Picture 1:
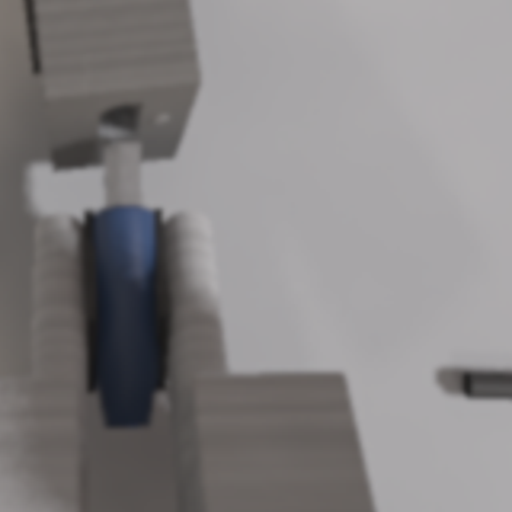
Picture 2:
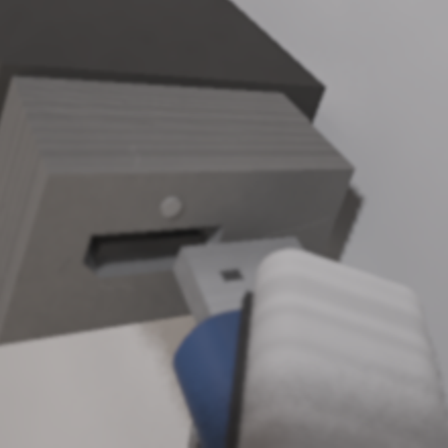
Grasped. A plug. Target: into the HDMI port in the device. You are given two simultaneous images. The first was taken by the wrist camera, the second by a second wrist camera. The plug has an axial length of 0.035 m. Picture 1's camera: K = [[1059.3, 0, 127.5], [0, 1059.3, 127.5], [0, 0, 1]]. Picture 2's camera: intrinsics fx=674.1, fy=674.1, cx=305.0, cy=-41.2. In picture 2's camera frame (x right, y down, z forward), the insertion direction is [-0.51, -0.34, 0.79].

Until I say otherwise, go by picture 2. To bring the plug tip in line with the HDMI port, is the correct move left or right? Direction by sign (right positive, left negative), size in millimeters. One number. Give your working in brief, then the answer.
Leading end at x=233, y=256, HDMI port at x=154, y=251
Gap along the axis ≈ 2.1 mm
Pushed straight in, it lands at x=224, y=243
Its miss has a component of 65.3 px right
Scale that way ≈ 10.15 px/mm
Offset = 65.3 / 10.15 = 6.4 mm
Answer: -6.4
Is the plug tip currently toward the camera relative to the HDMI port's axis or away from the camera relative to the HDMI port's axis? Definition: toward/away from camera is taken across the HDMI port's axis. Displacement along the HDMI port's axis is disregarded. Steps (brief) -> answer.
Picture 2: leading end at x=233, y=256, HDMI port at x=154, y=251
Picture 1: leading end at x=120, y=154, HDMI port at x=119, y=121
Let g be the gap along the axis, d the offset away from picture 2's camera, and s the offset to the right in picture 2
s ≈ 6.4 mm
In picture 2 it looks 4.7 mm out along the axis: 0.73 g + 0.68 d - 0.04 s = 4.7
In picture 1 it looks -0.4 mm across the axis (right is positive): -0.81 d + 0.58 s = -0.4
Solving: g = 2.1 mm, d = 5.1 mm
Answer: Away
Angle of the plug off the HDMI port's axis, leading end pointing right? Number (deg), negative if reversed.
4
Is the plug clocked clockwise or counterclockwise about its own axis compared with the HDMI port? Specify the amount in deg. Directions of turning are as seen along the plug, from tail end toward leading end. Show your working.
Across its leading end, its midline runs from x=173, y=263 to x=286, y=250
Matched to the HDMI port, that would run from x=173, y=263 to x=286, y=250
So it's rolled about 0°
Answer: 0°
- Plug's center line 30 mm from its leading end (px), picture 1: x=125, y=383
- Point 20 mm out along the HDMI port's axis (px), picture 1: x=139, y=277
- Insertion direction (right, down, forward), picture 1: [-0.12, -0.95, 0.27]
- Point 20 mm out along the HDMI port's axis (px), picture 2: x=240, y=425
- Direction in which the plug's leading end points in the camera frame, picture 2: [-0.48, -0.43, 0.77]
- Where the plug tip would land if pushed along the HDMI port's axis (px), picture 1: x=118, y=138
